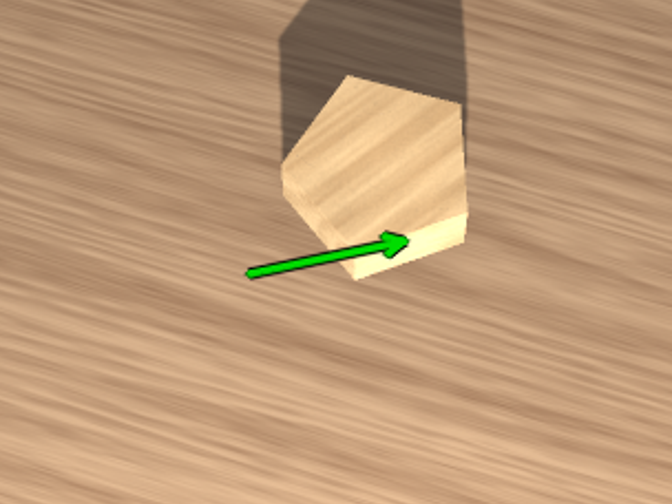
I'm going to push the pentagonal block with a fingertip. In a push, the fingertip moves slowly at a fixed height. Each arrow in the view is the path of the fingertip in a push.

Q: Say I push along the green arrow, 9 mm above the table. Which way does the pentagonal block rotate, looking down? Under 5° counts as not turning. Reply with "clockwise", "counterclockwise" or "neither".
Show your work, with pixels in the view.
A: The push goes from (250, 273) to (403, 241).
In the view, it goes mostly right.
The center of mass is at (381, 176).
The push's line passes below the center of mass.
Pushing right, below the center of mass, turns it counterclockwise.
Answer: counterclockwise
